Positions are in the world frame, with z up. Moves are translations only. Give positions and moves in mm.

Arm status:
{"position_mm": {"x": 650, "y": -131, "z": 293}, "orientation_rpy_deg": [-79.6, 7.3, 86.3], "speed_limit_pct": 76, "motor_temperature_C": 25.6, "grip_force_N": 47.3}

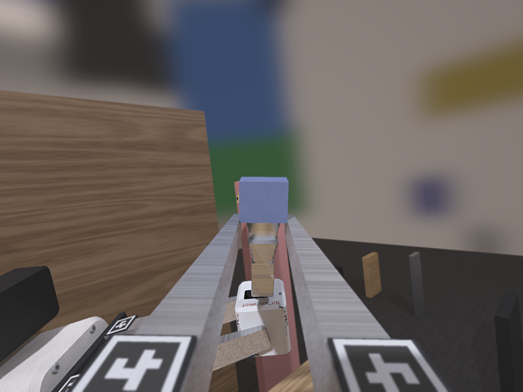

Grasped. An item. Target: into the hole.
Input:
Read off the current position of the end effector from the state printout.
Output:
{"x": 650, "y": -131, "z": 293}
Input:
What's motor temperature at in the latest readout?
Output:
25.6 C
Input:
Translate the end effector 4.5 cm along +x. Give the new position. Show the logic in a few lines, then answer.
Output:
Now at {"x": 650, "y": -131, "z": 293}
Move by {"x": 45, "y": 0, "z": 0}
x: 650 + 45 = 695
y: -131 + 0 = -131
z: 293 + 0 = 293
So: {"x": 695, "y": -131, "z": 293}
